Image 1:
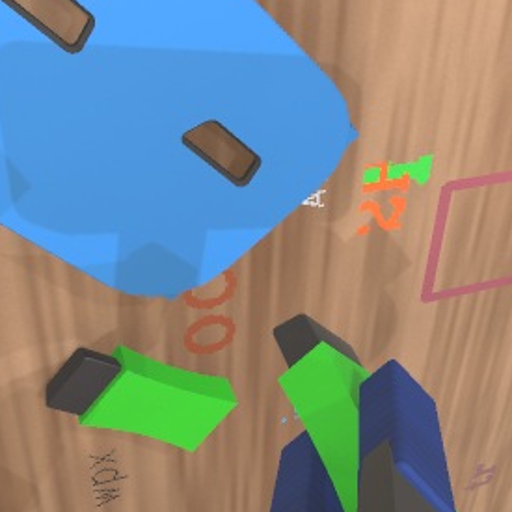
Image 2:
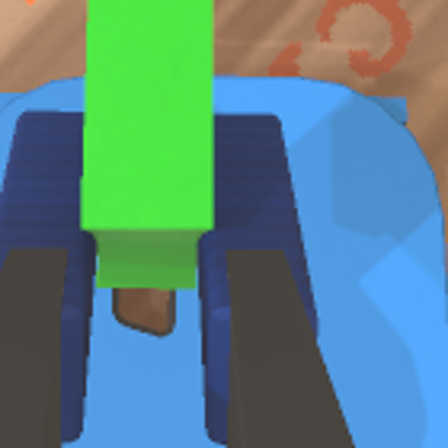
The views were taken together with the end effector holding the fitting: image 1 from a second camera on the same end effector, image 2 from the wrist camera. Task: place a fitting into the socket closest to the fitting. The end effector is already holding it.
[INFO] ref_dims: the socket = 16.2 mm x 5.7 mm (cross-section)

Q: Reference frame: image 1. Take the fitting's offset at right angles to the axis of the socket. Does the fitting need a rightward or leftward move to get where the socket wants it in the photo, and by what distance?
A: Rightward, 0.8 mm
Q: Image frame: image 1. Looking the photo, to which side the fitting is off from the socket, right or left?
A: Left
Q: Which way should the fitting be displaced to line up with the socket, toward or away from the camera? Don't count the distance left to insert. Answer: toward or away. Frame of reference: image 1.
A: away
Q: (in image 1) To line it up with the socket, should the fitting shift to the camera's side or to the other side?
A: the other side
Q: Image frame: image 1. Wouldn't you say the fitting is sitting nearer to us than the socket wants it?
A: Yes
